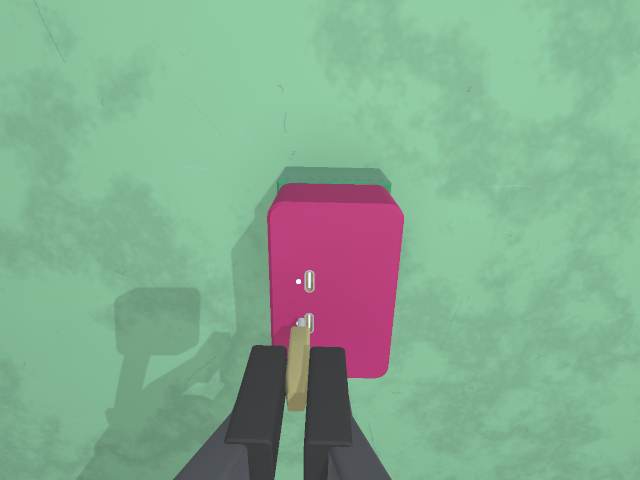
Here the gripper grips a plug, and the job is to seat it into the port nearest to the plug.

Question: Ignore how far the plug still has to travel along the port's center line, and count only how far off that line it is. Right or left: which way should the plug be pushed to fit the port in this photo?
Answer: It should be pushed to the right.
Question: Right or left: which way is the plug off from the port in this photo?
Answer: It's off to the left.
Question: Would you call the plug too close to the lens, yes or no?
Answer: Yes
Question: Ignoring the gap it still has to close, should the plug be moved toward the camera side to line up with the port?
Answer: No
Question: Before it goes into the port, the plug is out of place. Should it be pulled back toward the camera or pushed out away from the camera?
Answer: Pushed out
